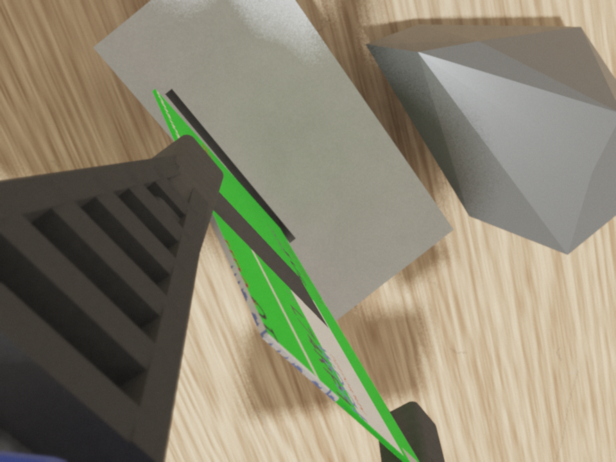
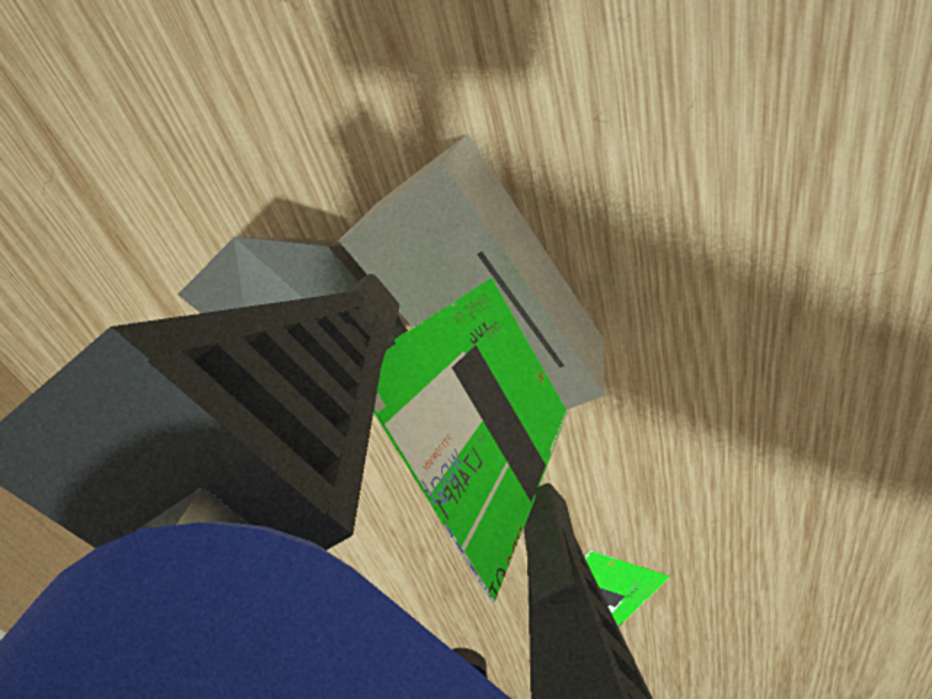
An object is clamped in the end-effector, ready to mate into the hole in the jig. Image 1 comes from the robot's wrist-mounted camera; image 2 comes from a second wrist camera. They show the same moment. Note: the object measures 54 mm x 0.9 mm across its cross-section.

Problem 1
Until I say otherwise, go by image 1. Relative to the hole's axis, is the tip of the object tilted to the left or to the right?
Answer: left
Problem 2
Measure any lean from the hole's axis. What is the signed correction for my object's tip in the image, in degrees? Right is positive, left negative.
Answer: 9°
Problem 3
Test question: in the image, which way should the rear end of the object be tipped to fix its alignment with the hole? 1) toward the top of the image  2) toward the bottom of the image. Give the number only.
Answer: 1
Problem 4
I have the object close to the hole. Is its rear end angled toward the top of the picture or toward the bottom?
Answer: Bottom
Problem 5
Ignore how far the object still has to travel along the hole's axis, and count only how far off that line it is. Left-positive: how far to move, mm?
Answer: -4.1 mm
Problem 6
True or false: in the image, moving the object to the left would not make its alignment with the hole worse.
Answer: False
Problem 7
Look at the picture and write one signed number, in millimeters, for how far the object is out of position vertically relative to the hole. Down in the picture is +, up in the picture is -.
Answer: -4.5 mm
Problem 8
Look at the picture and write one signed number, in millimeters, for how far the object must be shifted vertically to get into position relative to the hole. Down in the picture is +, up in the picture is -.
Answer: +4.5 mm
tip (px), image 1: (222, 166)
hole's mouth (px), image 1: (234, 170)
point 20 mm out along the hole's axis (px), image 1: (241, 188)
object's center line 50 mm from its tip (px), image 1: (285, 281)
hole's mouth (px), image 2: (523, 313)
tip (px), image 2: (529, 346)
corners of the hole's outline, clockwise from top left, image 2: (476, 254), (481, 250), (564, 365), (559, 368)
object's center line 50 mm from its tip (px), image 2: (483, 409)
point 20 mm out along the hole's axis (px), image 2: (516, 344)
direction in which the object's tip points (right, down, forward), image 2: [0.35, -0.32, 0.88]
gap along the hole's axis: 1.41 cm
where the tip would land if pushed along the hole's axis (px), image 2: (533, 324)
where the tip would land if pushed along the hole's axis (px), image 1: (218, 155)
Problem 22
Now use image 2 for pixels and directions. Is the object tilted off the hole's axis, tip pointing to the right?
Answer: yes
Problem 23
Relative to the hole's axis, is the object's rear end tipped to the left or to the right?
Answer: left
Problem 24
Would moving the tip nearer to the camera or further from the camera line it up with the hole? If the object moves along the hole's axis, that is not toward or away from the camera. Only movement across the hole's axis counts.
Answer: nearer
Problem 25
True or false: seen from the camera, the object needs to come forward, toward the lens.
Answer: True
